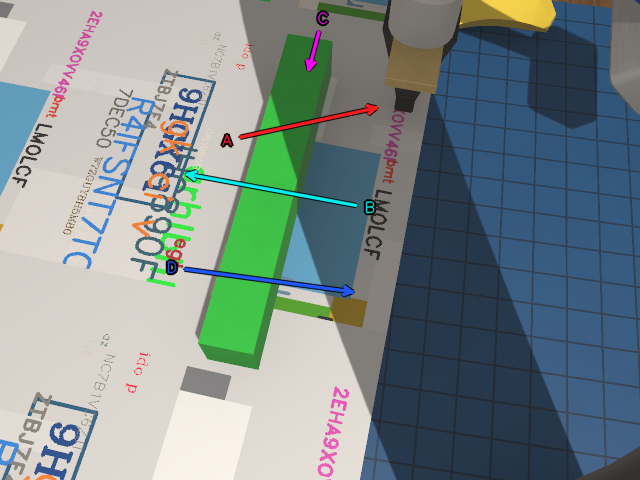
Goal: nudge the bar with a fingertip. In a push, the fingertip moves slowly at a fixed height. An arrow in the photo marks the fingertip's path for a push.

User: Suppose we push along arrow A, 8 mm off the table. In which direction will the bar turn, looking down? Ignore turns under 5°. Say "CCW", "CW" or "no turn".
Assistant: CW

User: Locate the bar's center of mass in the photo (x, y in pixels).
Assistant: (274, 189)
